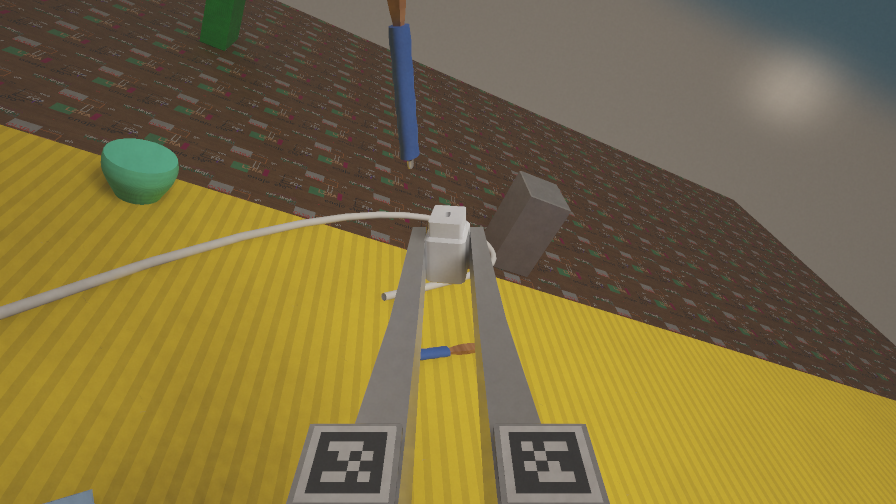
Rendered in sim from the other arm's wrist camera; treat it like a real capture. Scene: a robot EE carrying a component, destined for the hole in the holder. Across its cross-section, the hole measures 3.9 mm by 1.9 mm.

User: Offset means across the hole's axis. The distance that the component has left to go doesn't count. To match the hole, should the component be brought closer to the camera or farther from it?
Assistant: Closer

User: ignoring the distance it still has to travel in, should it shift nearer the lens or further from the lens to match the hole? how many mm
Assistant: nearer the lens, 12.3 mm

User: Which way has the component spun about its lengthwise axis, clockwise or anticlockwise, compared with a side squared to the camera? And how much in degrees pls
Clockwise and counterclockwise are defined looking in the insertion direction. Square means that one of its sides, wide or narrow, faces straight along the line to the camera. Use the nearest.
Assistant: Can't tell exactly from this view: somewhere between 45° clockwise and 2° anticlockwise. I'd look again from closer, or from another side.
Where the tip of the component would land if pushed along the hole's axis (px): (412, 199)
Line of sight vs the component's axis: 67°
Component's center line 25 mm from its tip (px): (404, 95)

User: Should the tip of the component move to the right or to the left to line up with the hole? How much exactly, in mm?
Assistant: 12.3 mm right

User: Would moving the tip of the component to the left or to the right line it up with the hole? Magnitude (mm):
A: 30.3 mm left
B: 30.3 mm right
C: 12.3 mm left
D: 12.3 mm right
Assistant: D
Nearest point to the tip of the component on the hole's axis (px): (447, 181)

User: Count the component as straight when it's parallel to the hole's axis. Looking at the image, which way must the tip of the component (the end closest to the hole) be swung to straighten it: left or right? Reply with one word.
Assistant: left

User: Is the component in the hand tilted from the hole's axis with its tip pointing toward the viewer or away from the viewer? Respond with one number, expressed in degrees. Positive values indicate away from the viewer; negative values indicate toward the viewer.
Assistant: 1
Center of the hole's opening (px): (447, 214)

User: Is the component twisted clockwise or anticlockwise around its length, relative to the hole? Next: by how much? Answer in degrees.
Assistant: Can't tell exactly from this view: probably between 24° clockwise and 22° anticlockwise. I'd look again from closer, or from another side.
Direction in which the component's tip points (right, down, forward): [0.04, 0.84, 0.54]
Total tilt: 2°
